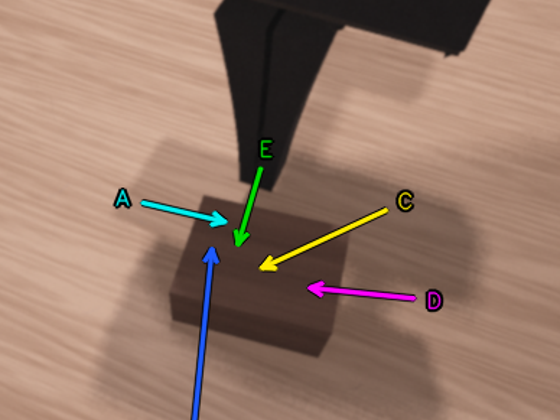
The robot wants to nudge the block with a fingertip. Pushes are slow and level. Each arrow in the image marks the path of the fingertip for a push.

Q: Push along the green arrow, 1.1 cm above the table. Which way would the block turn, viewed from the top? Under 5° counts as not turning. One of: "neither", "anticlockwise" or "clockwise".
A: anticlockwise
